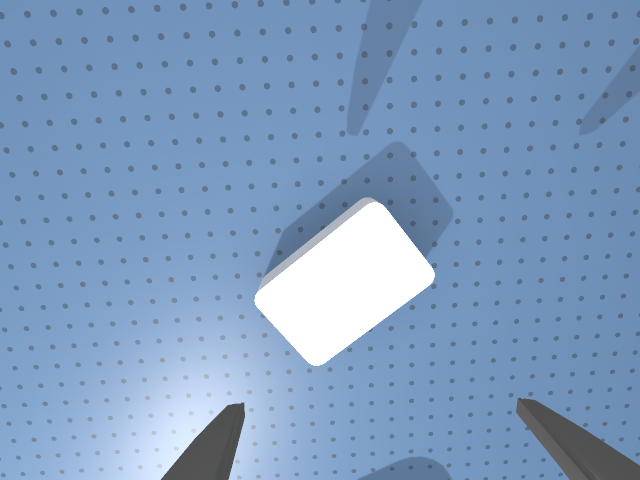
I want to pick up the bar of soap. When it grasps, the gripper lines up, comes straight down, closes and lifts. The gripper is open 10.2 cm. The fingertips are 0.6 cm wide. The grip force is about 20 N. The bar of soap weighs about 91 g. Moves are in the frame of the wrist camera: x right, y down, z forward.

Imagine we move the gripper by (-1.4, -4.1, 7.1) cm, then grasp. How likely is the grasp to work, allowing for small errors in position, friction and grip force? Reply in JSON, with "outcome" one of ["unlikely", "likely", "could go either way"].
{"outcome": "likely"}

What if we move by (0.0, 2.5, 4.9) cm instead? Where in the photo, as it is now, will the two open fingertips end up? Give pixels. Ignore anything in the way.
(264, 413) and (464, 409)

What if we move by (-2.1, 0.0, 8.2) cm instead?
(237, 344) and (406, 342)

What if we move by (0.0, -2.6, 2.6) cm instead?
(256, 323) and (485, 320)
